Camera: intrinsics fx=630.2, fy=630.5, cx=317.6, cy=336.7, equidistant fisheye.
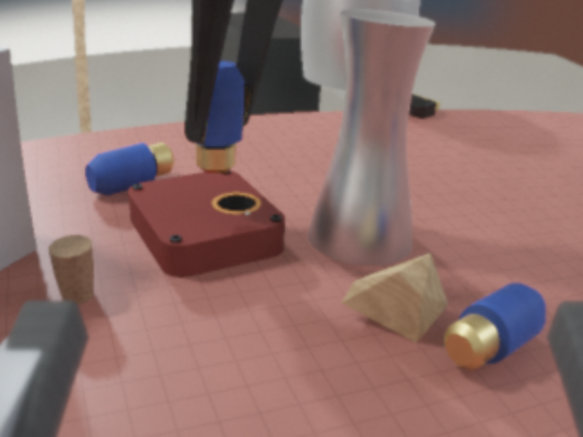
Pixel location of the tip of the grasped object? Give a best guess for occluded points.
(216,168)
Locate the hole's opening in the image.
(236,202)
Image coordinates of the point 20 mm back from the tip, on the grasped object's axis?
(216,125)
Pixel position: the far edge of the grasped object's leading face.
(216,164)
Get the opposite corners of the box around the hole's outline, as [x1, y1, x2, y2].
[216, 194, 256, 211]
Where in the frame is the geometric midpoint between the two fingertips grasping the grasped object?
(215,133)
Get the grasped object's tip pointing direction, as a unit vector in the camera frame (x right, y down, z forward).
[-0.07, 0.82, 0.57]
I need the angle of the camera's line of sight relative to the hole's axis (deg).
64 degrees
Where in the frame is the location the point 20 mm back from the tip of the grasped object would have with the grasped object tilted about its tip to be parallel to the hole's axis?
(216,125)
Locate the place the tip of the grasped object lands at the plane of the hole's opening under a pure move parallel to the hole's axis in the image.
(216,202)
